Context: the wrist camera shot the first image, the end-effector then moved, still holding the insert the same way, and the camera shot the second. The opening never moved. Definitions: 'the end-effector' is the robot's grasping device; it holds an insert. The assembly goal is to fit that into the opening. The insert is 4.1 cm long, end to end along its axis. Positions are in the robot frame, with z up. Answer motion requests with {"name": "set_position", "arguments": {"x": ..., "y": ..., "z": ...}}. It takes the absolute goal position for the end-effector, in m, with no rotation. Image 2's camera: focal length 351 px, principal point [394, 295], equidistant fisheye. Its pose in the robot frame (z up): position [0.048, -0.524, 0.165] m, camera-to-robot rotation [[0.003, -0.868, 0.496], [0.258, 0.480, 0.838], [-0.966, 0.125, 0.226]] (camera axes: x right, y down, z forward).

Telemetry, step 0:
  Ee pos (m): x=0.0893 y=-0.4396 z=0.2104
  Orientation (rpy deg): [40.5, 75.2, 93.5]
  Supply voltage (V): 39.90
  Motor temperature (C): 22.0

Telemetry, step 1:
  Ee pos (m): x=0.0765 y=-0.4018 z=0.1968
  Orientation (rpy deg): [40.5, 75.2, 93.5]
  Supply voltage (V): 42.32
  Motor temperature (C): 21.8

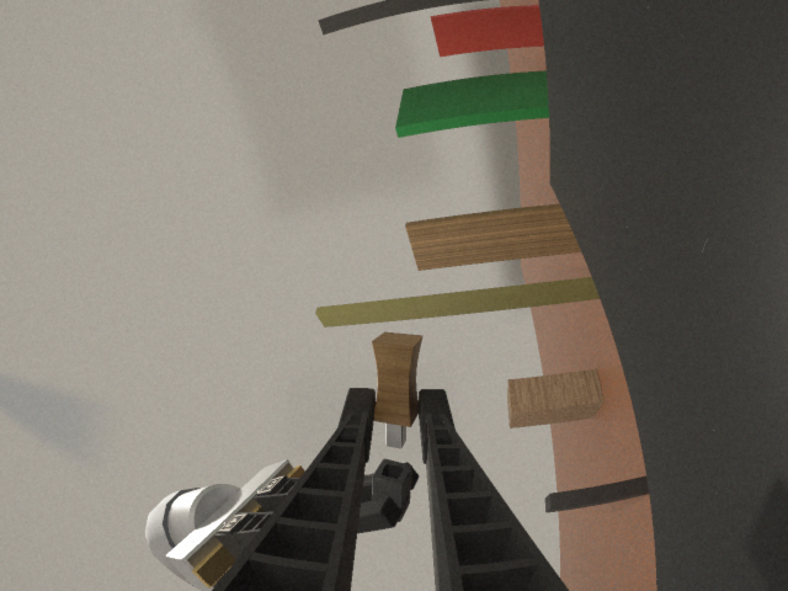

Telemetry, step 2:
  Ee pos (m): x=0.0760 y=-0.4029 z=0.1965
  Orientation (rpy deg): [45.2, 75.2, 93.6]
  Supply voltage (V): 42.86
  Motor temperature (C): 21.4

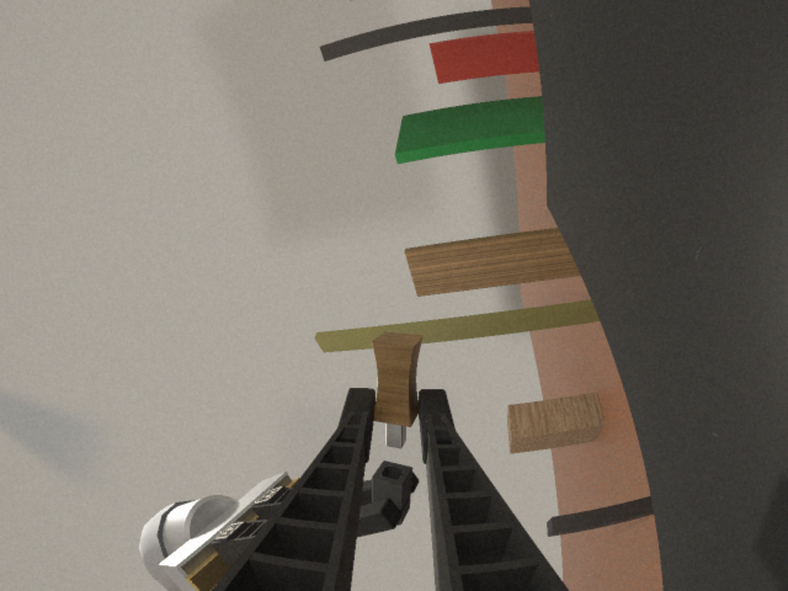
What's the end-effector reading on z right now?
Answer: 0.1965 m
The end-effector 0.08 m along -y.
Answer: {"name": "set_position", "arguments": {"x": 0.0760, "y": -0.4829, "z": 0.1965}}
